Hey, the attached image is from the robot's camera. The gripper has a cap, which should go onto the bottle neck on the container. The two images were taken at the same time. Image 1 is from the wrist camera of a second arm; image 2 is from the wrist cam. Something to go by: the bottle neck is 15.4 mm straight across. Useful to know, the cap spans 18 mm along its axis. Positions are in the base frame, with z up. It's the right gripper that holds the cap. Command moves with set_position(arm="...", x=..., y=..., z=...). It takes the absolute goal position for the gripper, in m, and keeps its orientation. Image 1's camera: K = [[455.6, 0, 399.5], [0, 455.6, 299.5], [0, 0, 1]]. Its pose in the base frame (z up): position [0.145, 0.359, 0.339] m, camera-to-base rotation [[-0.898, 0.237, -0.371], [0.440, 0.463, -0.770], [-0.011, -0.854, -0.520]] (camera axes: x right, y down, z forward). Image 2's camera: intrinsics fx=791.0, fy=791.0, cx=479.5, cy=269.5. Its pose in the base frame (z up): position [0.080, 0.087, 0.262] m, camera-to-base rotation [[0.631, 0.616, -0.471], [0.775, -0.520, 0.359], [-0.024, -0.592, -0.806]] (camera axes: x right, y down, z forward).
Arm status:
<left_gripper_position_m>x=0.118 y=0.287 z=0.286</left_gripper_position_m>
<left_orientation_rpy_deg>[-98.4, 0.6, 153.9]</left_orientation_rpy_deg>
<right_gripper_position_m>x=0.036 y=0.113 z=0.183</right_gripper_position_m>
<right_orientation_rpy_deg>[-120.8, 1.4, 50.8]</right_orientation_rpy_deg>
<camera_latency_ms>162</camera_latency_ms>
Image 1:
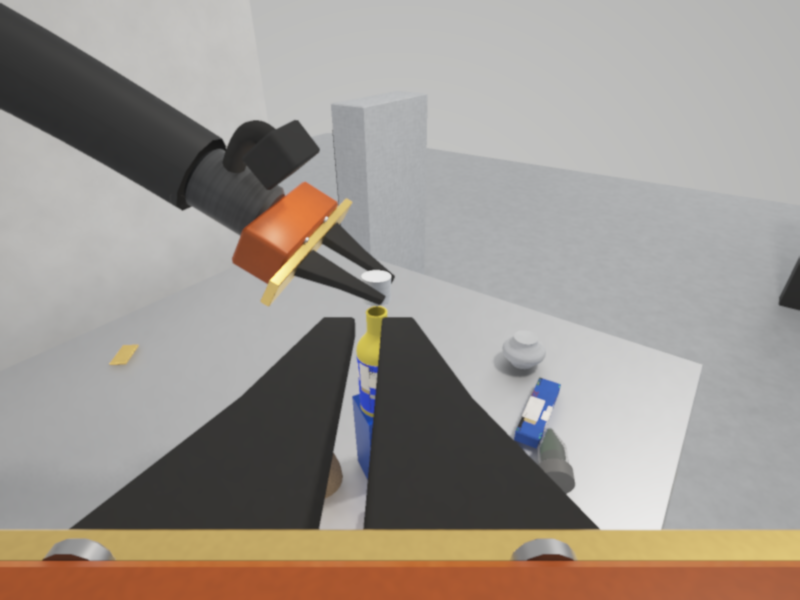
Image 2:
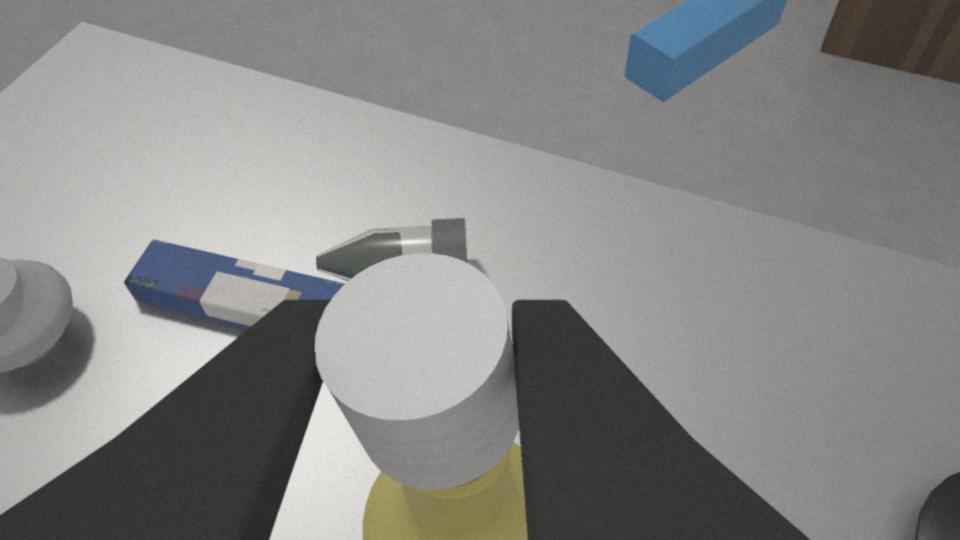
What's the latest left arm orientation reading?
[-98.4, 0.6, 153.9]
